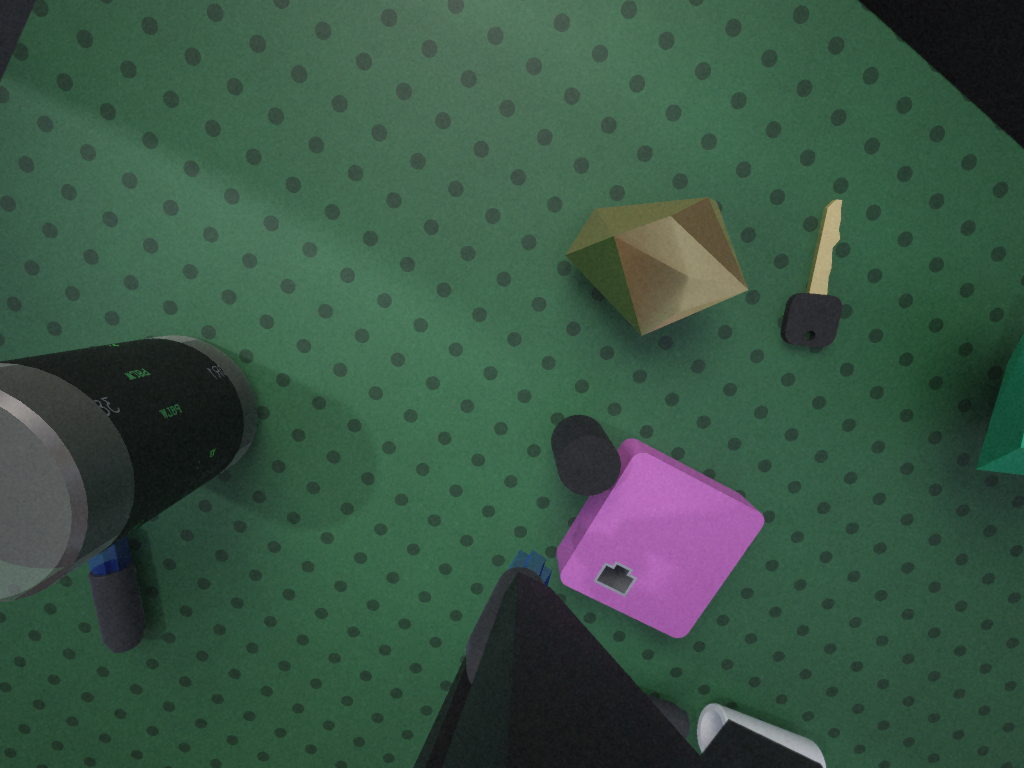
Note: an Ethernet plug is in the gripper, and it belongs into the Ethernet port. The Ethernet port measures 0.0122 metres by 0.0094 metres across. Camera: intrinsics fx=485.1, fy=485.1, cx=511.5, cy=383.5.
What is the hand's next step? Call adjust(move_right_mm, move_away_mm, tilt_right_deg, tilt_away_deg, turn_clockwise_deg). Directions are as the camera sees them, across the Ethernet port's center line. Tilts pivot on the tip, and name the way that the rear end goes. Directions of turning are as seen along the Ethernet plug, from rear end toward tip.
adjust(27.4, 31.9, 10, 11, -1)

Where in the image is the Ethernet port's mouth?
[615, 579]

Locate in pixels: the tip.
[530, 567]

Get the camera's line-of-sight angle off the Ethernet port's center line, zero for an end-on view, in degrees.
35.6°

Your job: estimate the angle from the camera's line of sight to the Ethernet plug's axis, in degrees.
26.3°

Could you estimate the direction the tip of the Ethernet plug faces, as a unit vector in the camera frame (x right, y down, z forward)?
[0.21, -0.07, 0.98]

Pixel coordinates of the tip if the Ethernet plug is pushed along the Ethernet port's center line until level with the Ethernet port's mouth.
[527, 520]
